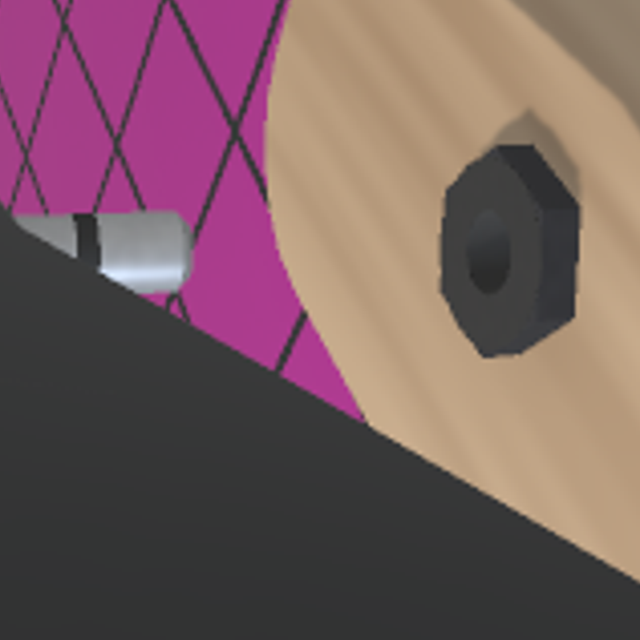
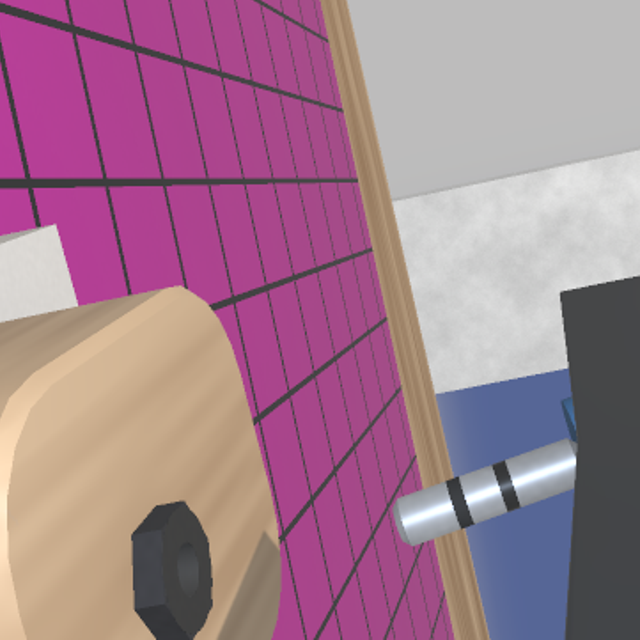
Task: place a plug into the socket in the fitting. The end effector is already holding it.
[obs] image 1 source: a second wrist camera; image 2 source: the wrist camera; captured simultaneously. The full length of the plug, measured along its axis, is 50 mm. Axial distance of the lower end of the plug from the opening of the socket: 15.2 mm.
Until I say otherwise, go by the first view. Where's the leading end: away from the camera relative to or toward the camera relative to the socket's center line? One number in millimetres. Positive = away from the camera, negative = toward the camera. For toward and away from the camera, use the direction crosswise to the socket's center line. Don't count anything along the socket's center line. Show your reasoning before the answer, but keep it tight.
The first view: leading end at [186, 251], socket at [489, 253]
The second view: leading end at [398, 524], socket at [188, 569]
Let g be the gap along the axis, d the offset away from the first view's camera, and s the offset downward in the first view
s ≈ -1.0 mm
In the first view it looks 13.2 mm out along the axis: 0.84 g + 0.55 d = 13.2
In the second view it looks -0.4 mm across the axis (down is positive): -0.89 d - 0.45 s = -0.4
Solving: g = 15.1 mm, d = 1.0 mm
So: +1.0
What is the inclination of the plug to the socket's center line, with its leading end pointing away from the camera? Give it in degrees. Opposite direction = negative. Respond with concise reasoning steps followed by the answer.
If it were straight, the plug would be seen about 66° from end-on
It's seen about 76° from end-on
Its tail end leans 76 - 66 = 10° away from the camera, so its leading end points toward the camera
So: -10
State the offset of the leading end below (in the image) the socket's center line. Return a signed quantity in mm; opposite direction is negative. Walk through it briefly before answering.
Leading end at [186, 251], socket at [489, 253]
Gap along the axis ≈ 15.2 mm
Pushed straight in, it lands at [478, 232]
Its miss has a component of 21.4 px up in the image
Scale that way ≈ 21.96 px/mm
Offset = 21.4 / 21.96 = 1.0 mm
So: -1.0
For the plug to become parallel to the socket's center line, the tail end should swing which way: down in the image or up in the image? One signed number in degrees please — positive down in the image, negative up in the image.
+1
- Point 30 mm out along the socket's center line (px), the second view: [601, 491]
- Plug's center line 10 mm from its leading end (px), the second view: [530, 477]
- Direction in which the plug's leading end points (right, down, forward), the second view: [-0.94, 0.32, -0.06]
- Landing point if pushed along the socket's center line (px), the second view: [194, 563]
